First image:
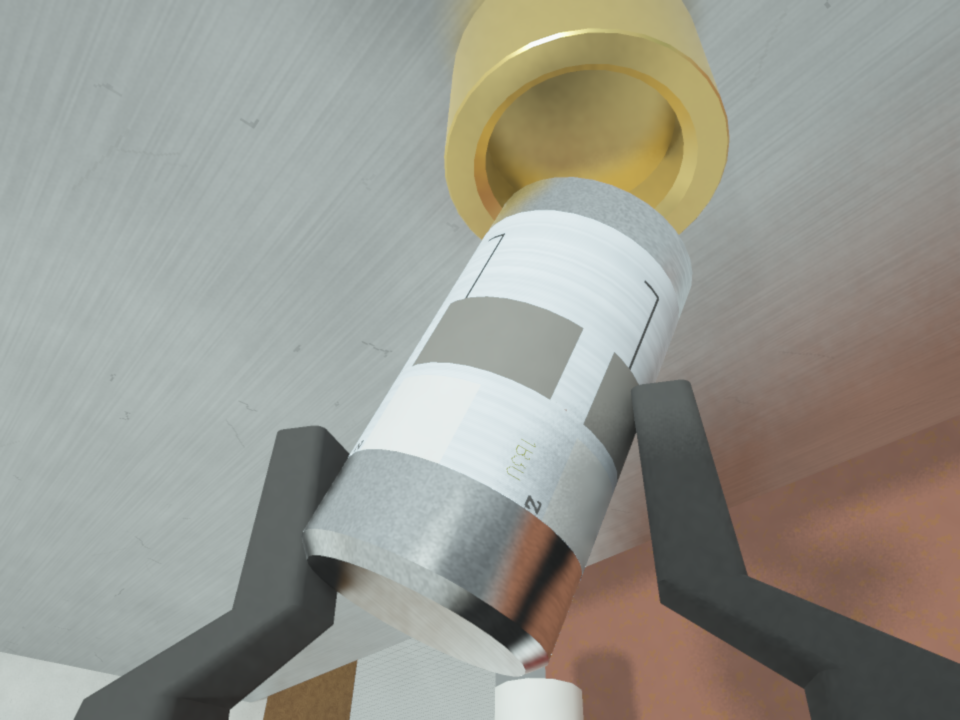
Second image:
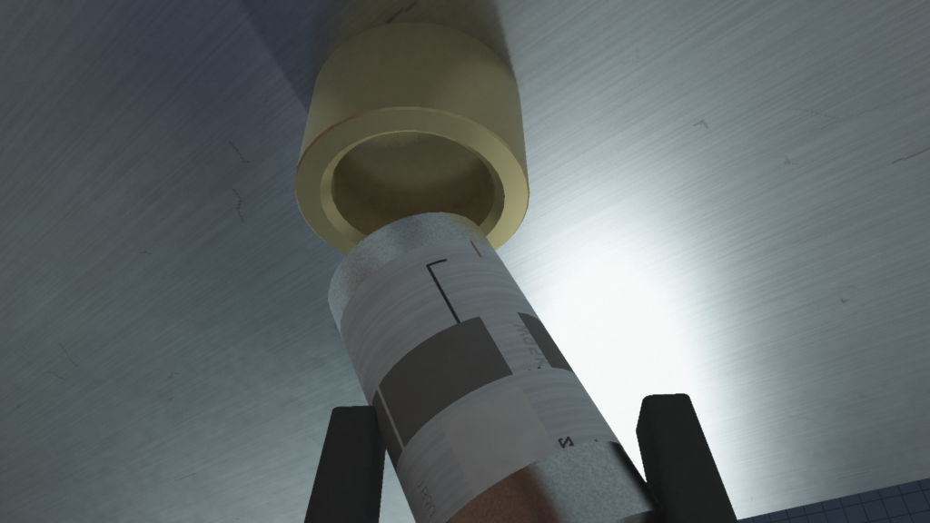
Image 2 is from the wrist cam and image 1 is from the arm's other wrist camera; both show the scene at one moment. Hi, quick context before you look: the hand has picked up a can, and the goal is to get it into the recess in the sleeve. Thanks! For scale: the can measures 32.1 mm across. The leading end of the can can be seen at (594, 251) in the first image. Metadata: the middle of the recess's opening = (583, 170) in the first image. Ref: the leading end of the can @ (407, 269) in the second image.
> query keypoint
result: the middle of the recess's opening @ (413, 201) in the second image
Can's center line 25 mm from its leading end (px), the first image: (534, 371)
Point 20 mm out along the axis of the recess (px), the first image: (592, 245)
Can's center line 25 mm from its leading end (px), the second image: (461, 373)
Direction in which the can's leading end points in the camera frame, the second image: [-0.42, -0.69, 0.59]
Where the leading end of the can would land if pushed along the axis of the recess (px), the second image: (411, 196)
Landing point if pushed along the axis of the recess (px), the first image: (585, 177)

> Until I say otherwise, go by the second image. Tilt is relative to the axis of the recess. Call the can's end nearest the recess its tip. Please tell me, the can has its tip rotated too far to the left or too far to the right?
Too far to the left.

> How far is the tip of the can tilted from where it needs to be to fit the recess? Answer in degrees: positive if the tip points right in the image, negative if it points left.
-24°

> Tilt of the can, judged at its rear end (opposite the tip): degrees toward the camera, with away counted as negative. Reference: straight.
5°

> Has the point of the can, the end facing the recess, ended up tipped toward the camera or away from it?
Away from it

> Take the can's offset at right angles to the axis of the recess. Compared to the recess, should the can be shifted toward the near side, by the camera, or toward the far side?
Toward the far side, 2 mm.

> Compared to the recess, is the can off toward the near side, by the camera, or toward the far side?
Toward the near side, 2 mm.

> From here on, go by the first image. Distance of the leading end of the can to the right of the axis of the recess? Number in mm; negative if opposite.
0
